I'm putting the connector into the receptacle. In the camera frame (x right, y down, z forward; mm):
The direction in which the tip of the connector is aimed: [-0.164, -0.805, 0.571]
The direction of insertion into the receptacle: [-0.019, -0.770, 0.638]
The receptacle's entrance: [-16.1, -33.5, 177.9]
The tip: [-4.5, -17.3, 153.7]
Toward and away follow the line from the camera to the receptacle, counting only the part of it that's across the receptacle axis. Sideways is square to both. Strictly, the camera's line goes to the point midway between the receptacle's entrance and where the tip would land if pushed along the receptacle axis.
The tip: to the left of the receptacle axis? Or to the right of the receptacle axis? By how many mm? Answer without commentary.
10 mm right
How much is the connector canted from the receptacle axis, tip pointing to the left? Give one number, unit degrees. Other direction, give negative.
9
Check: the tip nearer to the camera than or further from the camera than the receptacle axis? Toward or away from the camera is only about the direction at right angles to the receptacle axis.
nearer
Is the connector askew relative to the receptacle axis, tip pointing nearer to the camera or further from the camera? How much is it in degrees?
4° nearer
